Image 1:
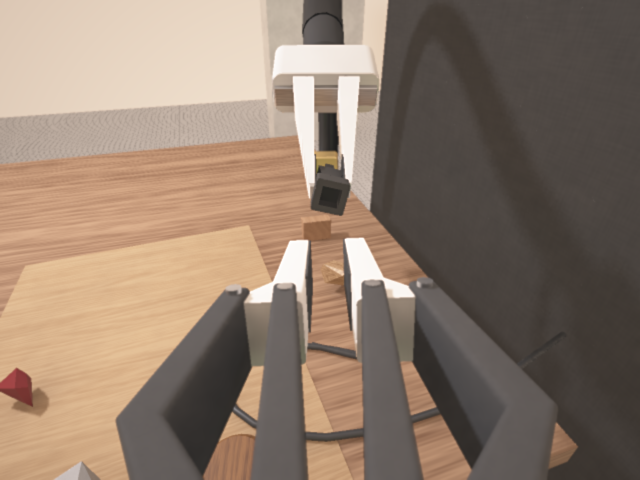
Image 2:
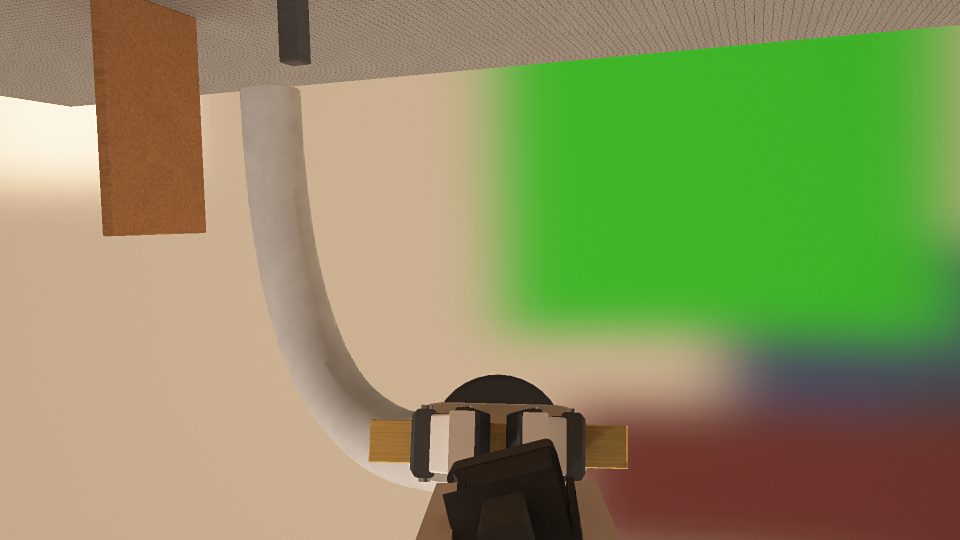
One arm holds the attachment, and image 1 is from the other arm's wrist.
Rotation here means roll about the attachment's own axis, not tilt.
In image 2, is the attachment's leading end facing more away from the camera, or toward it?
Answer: away
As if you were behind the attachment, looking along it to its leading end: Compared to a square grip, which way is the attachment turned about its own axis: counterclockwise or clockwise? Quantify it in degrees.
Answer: 13° counterclockwise
